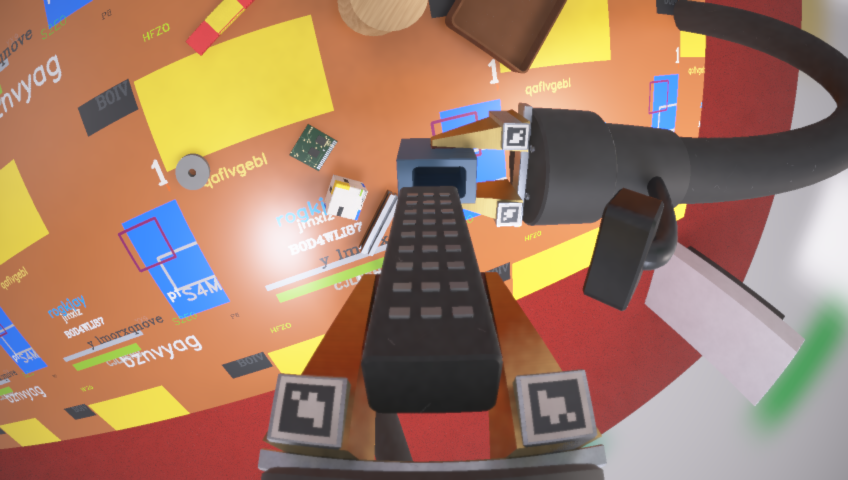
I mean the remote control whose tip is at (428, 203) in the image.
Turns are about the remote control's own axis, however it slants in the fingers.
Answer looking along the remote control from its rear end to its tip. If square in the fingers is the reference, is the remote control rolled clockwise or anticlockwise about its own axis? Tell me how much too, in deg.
0°

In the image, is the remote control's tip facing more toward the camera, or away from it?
away
